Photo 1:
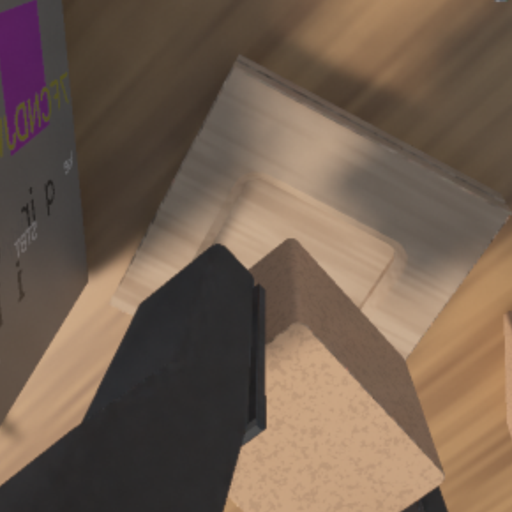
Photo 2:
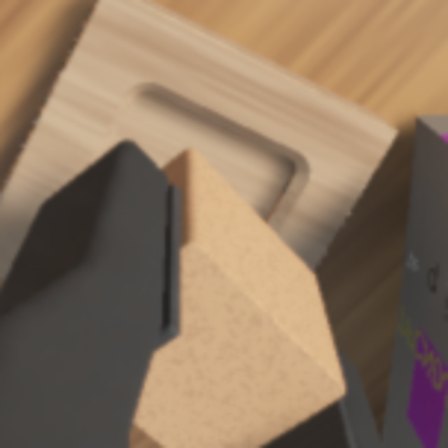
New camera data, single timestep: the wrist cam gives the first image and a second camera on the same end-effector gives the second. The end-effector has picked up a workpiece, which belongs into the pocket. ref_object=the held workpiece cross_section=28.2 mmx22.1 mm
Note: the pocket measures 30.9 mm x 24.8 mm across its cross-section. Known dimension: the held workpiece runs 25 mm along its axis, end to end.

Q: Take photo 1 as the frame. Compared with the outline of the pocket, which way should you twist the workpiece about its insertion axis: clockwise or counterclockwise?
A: Twist it counterclockwise.

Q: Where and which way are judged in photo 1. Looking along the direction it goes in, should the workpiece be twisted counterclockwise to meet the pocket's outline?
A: Yes.

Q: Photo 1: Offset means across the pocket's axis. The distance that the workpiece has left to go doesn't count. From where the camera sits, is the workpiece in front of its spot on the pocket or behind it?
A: in front

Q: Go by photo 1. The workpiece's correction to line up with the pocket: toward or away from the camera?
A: Away

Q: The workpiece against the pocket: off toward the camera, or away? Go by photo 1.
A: toward the camera

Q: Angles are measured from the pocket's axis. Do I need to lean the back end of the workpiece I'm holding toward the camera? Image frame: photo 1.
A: No.

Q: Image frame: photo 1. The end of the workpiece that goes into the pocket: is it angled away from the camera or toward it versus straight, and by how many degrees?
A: Away from the camera, 5°

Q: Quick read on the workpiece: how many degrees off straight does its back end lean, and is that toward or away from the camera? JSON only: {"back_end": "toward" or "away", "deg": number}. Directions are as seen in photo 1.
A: {"back_end": "toward", "deg": 5}

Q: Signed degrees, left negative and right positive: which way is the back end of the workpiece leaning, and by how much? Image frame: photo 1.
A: +4°

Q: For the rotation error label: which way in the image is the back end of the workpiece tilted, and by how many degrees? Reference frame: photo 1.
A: Right, 4°

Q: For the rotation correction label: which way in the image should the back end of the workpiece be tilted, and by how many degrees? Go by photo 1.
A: Left, 4°

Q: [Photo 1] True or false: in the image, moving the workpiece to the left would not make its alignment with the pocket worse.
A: True

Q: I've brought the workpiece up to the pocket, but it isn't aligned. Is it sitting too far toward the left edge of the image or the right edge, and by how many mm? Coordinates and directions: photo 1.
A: The right edge, 1 mm

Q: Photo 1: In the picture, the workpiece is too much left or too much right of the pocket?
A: Too much right
